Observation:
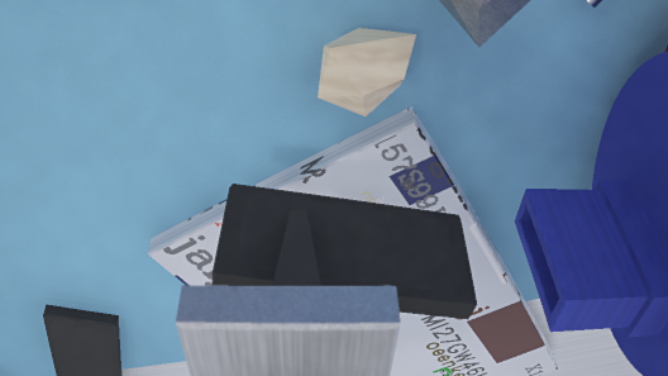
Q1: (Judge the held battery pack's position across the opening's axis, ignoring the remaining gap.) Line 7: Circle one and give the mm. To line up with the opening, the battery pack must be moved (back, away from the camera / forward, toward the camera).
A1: Forward, toward the camera, 4 mm
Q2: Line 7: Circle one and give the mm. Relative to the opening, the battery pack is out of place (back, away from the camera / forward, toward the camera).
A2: Back, away from the camera, 4 mm
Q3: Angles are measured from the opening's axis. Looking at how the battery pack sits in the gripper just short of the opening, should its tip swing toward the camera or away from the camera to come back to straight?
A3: Its tip should swing 3° toward the camera.
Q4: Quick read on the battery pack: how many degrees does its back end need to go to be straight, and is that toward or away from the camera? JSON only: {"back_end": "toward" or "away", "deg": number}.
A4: {"back_end": "away", "deg": 3}
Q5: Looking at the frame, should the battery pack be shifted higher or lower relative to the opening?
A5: Higher
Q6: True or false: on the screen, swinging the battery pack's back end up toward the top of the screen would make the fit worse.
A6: True
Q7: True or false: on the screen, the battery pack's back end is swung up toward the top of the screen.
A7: True
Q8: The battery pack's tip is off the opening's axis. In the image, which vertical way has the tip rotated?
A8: Down
